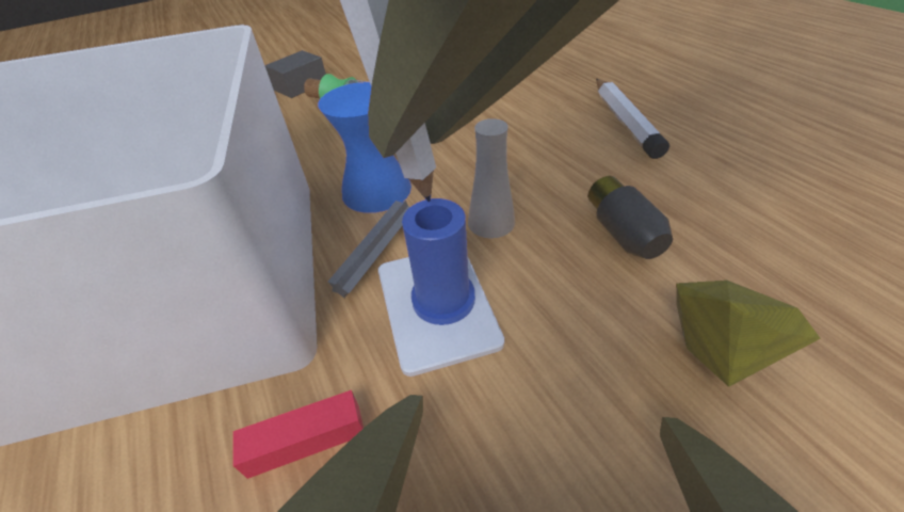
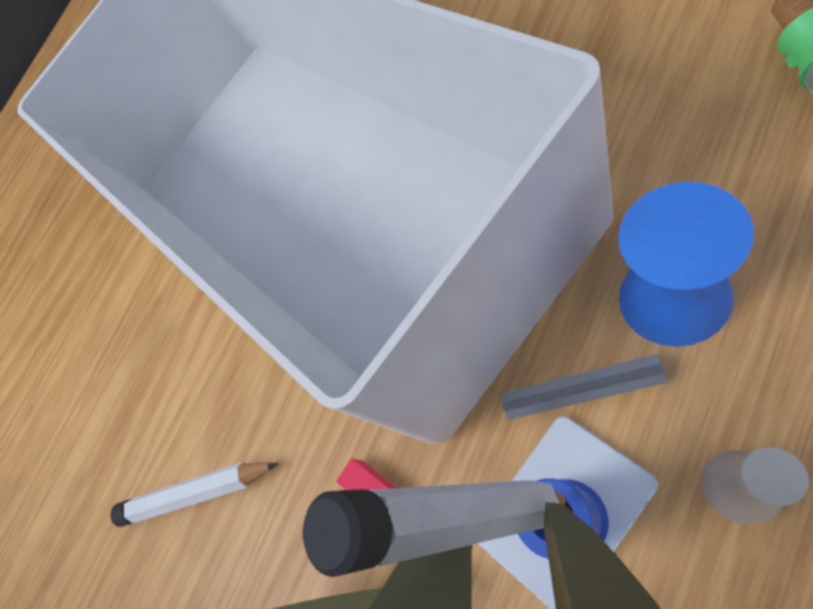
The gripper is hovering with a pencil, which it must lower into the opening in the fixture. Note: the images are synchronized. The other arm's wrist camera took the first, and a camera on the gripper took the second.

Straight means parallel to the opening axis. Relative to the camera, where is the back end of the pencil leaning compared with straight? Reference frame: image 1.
Toward the camera

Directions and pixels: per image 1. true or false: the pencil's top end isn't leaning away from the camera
true

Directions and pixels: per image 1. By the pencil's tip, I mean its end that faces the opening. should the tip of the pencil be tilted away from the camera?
no

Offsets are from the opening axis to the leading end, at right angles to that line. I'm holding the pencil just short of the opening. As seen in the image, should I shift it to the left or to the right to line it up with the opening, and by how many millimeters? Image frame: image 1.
To the right, 0.8 mm

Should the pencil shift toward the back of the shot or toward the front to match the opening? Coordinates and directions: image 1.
Toward the front

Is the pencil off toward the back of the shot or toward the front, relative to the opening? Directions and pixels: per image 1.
Toward the back

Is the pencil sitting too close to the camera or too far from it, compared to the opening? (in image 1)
Too far

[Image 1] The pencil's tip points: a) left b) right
b

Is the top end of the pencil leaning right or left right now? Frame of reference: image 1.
Left

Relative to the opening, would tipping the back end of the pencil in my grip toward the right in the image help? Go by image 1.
Yes
